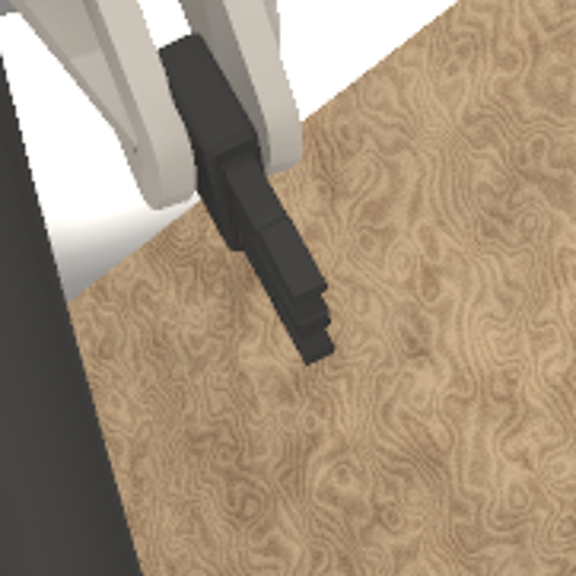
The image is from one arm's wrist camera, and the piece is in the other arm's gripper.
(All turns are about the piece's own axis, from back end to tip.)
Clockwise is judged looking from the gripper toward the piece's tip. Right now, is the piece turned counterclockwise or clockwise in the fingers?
clockwise

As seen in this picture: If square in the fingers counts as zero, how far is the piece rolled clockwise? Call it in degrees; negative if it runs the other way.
-14

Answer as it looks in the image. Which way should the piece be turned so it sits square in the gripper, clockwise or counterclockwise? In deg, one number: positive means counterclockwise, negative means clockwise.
-14
